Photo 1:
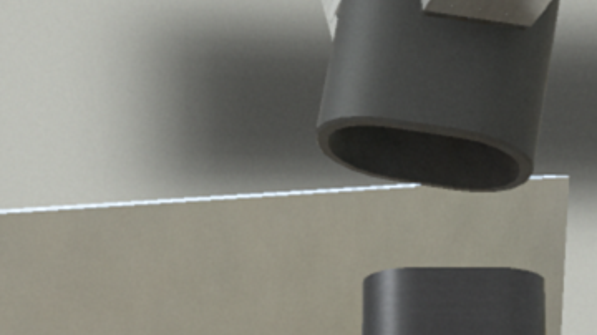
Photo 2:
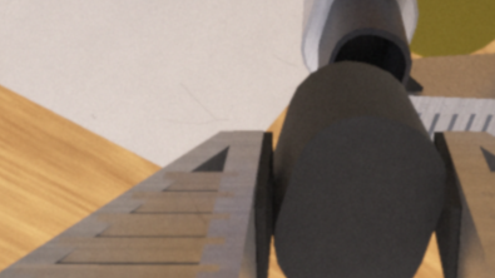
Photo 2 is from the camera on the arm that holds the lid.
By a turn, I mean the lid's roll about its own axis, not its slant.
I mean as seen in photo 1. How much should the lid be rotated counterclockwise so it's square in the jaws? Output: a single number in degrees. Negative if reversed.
-17
